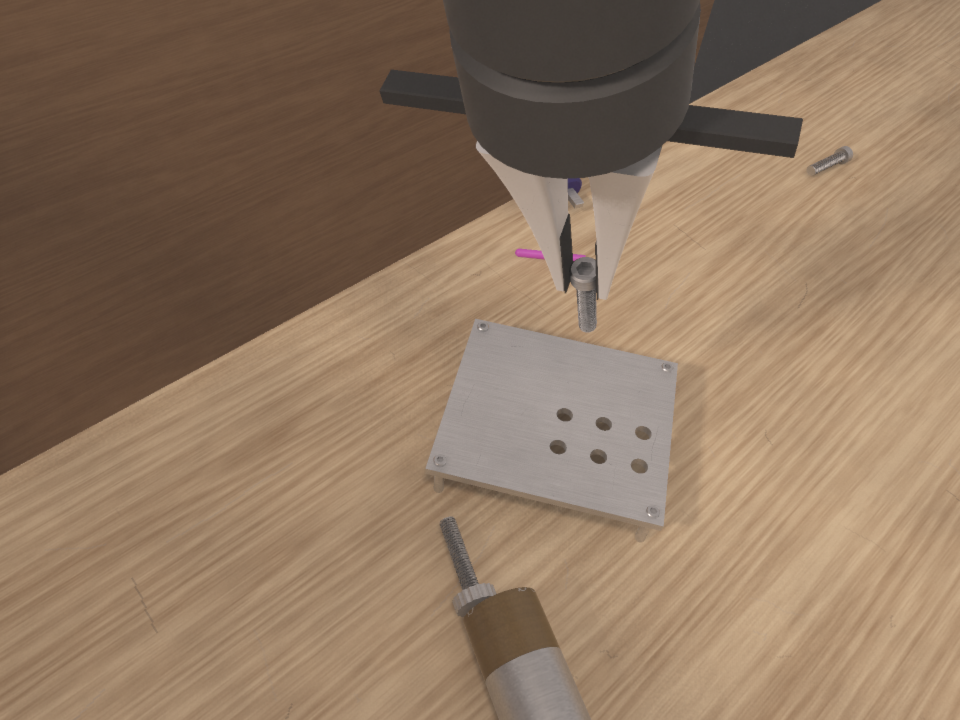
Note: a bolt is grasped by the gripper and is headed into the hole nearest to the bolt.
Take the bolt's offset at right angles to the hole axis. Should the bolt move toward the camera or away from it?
toward

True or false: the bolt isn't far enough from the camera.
False

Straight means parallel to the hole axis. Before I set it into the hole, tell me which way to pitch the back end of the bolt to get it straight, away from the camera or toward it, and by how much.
Away from the camera by 13°

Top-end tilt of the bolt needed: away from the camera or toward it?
The top end needs tilting 13° away from the camera.

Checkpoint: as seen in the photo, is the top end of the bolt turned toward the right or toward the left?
left
